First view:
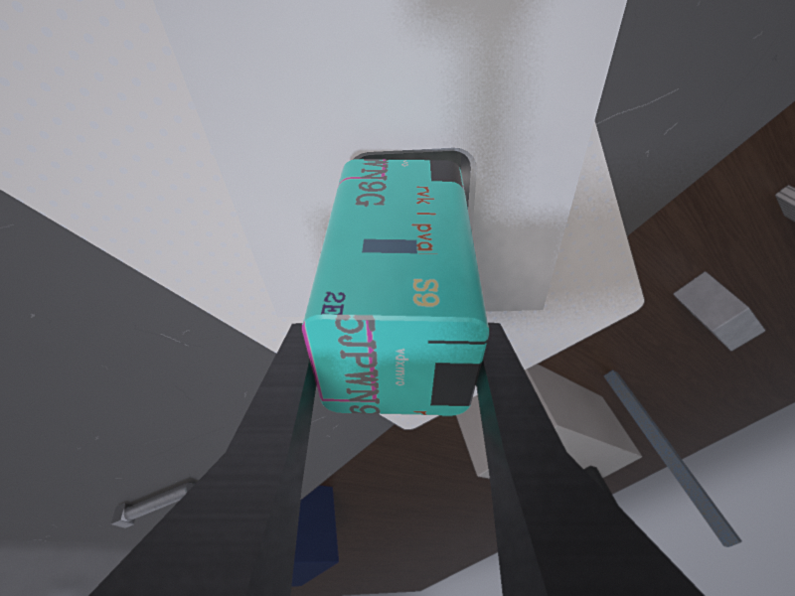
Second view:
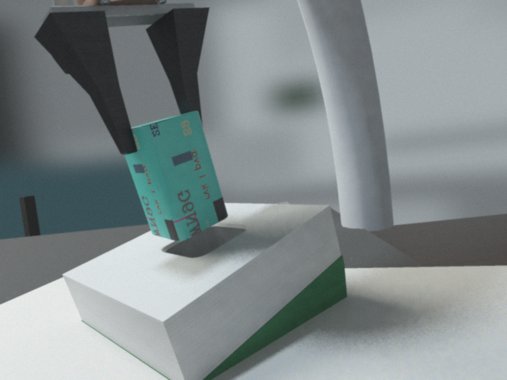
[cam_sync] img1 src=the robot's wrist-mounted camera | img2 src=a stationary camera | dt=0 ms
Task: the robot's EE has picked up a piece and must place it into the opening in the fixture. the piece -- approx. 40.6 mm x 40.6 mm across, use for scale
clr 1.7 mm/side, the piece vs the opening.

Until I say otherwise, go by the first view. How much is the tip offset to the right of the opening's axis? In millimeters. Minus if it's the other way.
-5
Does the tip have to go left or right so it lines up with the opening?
right
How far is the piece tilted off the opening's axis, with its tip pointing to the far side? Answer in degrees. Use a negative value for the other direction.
-1
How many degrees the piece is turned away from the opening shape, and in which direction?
4° clockwise
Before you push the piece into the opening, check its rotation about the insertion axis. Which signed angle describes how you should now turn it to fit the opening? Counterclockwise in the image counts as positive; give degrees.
+4°
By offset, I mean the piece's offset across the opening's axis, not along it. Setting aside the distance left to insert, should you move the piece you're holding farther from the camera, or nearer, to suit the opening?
Farther
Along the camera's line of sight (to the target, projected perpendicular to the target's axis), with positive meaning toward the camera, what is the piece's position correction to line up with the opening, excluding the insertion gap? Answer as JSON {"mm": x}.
{"mm": -6}
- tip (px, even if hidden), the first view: (401, 211)
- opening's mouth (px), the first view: (412, 208)
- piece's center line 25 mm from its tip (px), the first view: (399, 254)
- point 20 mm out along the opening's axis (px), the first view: (413, 238)
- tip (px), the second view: (190, 225)
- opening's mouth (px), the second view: (205, 238)
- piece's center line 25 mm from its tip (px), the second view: (179, 190)
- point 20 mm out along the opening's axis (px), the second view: (196, 210)
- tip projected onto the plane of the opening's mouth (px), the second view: (195, 240)
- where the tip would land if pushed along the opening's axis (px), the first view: (401, 196)
